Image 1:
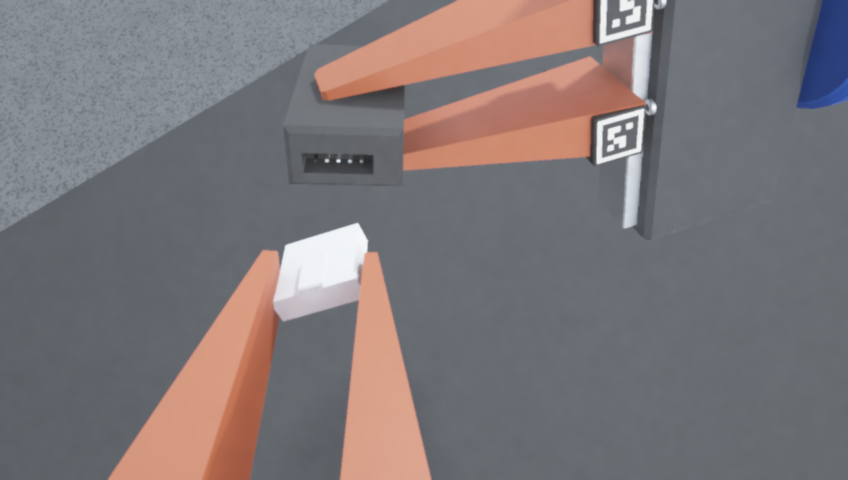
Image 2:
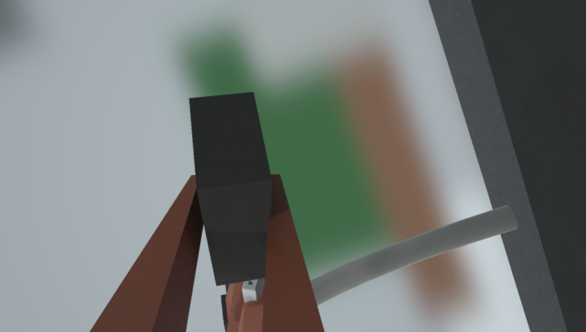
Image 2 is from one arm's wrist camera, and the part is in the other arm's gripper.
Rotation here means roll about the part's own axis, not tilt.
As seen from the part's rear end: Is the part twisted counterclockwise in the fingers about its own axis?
yes
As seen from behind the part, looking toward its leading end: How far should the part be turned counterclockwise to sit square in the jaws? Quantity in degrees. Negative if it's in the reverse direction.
-22.1
